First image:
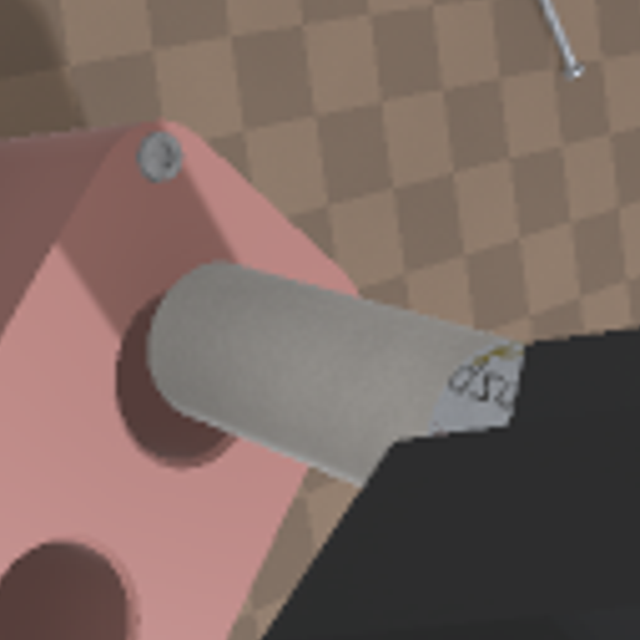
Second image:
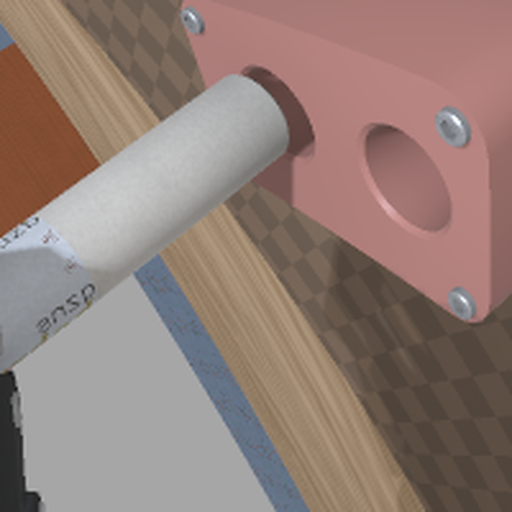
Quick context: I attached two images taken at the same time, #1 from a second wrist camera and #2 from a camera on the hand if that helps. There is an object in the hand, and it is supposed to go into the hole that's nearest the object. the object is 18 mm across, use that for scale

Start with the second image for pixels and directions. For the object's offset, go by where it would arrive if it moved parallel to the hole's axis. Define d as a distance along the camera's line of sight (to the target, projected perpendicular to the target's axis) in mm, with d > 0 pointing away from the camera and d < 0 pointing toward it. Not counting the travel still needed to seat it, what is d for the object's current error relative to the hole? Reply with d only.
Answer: 4

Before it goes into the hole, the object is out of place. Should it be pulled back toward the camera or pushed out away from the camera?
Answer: Pulled back

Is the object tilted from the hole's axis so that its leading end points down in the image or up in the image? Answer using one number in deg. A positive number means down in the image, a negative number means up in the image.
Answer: -3

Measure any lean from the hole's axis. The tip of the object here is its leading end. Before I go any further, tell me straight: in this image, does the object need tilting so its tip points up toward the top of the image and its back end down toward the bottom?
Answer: No

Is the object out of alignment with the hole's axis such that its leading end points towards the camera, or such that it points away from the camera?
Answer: Away

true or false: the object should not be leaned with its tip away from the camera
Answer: true
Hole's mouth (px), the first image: (188,377)
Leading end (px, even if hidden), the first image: (209,338)
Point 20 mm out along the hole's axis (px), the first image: (297,389)
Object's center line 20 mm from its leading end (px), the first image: (313,374)
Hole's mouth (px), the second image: (276,115)
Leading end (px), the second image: (255,113)
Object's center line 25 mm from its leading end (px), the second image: (162,184)
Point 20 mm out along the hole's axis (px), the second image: (194,170)
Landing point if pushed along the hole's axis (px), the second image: (260,110)
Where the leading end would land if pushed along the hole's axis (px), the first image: (203,338)

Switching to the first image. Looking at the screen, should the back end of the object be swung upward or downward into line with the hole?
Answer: upward
